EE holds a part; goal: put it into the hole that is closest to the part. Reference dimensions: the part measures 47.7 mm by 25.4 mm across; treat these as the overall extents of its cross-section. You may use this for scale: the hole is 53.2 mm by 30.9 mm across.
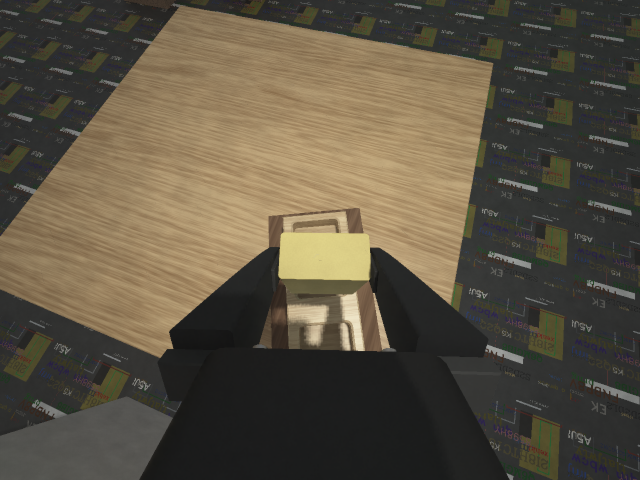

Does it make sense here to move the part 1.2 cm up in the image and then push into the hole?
No. Roll the part 6° counterclockwise, as seen from its upper end. Then make that move, and guide it straight in.
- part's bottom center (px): [322, 276]
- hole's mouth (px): [320, 282]
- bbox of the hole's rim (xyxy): [295, 266, 347, 298]
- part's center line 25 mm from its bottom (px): [322, 270]
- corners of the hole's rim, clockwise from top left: [295, 270], [343, 266], [347, 294], [296, 298]
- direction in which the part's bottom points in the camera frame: [0.02, 0.31, 0.95]
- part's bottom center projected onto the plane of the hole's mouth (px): [322, 293]
